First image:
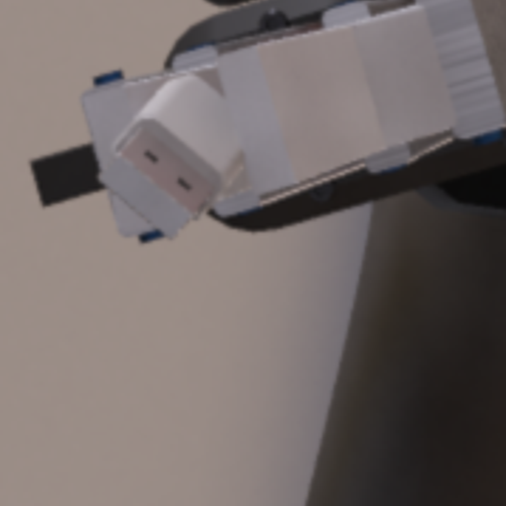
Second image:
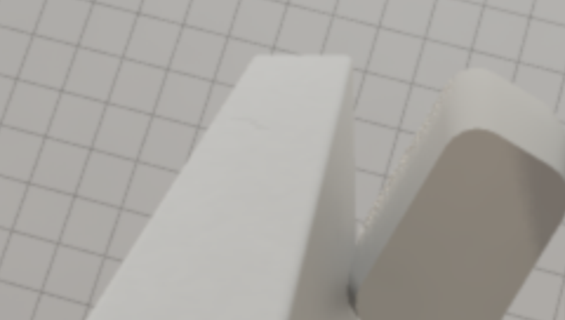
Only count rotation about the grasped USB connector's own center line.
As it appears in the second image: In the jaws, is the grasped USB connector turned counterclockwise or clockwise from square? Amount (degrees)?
Clockwise, 31°
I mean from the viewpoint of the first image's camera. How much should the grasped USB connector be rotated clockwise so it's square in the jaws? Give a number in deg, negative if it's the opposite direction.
31
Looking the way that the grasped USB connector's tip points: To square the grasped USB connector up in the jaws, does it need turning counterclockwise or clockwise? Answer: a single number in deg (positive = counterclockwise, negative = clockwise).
31
